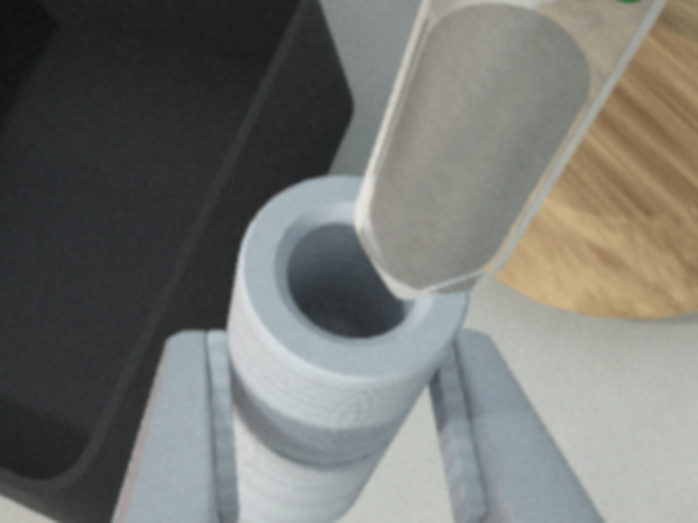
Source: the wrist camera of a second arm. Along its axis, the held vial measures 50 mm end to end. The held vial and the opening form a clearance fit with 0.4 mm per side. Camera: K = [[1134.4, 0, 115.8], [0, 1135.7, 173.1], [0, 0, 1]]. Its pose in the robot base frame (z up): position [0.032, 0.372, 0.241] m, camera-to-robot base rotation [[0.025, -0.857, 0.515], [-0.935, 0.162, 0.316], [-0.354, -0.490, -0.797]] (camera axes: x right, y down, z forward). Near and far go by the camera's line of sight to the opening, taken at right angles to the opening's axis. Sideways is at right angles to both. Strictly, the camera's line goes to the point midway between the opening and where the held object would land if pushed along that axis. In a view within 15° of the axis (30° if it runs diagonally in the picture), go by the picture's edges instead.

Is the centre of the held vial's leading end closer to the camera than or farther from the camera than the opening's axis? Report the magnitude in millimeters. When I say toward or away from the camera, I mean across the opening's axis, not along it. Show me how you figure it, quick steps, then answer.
Leading end at (405, 283), opening at (354, 271)
Gap along the axis ≈ 11.2 mm
Pushed straight in, it lands at (379, 340)
Its miss has a component of 53.5 px closer to the camera
Scale that way ≈ 10.31 px/mm
Offset = 53.5 / 10.31 = 5.2 mm
Final answer: Closer, 5.2 mm

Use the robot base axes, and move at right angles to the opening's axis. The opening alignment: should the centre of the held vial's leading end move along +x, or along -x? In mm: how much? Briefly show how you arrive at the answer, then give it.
Move right ≈ -4.1 mm, along [-0.42, -0.86, -0.31]
Move farther from the camera ≈ 5.2 mm, along [0.91, -0.39, -0.14]
x: -4.1 × -0.42 + 5.2 × 0.91 = 6.5 mm
Final answer: +x, 6.5 mm

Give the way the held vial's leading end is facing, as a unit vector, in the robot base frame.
[0.00, 0.34, -0.94]

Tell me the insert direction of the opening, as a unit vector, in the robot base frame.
[0.00, 0.34, -0.94]

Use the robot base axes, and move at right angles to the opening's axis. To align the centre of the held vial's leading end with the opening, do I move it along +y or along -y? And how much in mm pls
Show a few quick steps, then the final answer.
Move right ≈ -4.1 mm, along [-0.42, -0.86, -0.31]
Move farther from the camera ≈ 5.2 mm, along [0.91, -0.39, -0.14]
y: -4.1 × -0.86 + 5.2 × -0.39 = 1.5 mm
Final answer: +y, 1.5 mm

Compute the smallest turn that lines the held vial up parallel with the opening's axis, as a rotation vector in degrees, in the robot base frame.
[0, 0, 0]

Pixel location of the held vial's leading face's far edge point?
(411, 269)

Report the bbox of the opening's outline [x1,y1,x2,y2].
[288, 214, 421, 332]

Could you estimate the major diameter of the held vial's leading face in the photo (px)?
37 px

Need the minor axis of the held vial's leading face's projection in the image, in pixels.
31 px

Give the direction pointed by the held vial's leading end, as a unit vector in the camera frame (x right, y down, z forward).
[0.02, 0.52, 0.86]

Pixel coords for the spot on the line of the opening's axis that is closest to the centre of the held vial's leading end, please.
(376, 210)

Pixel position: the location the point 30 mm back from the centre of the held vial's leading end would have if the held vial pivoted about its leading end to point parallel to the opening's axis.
(516, 44)

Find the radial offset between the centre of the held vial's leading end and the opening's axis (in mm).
6.6 mm
